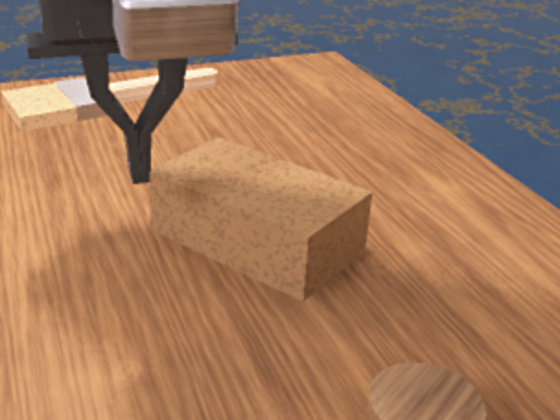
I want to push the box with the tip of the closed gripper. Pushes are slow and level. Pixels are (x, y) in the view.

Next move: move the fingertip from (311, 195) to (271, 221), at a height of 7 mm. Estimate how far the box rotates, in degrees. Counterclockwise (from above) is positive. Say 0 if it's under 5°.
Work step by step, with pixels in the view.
In the view, it goes mostly left.
The center of mass is at (256, 211). Projected to the push's height, it's at (256, 230).
The push's line passes through the center of mass.
Pushing left, through the center of mass, slides it with almost no turn.
Answer: 0
